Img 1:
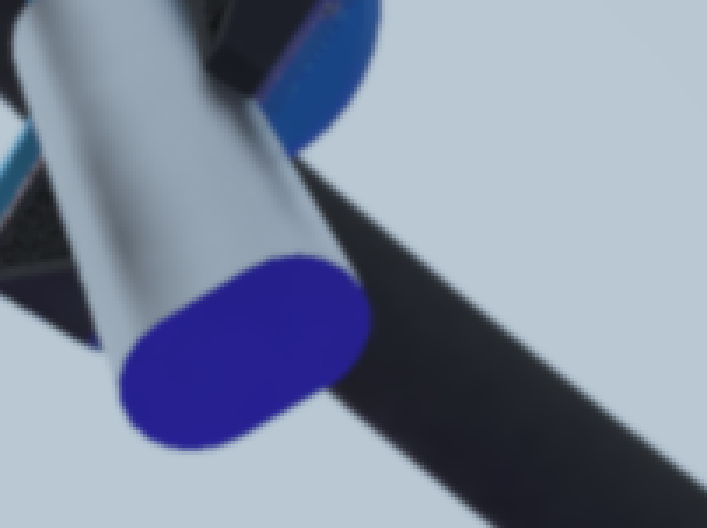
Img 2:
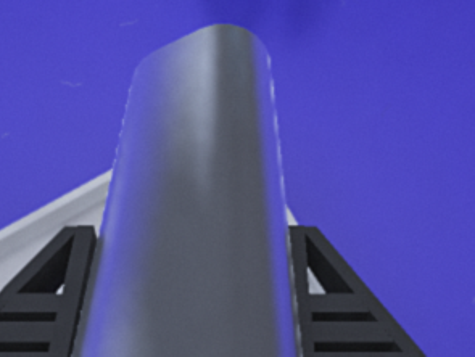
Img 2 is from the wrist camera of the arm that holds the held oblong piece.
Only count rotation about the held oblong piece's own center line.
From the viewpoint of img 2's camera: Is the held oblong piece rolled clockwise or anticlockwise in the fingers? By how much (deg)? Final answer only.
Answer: anticlockwise, 27 degrees
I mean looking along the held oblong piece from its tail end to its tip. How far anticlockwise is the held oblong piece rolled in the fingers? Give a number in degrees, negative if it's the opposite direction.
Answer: +27
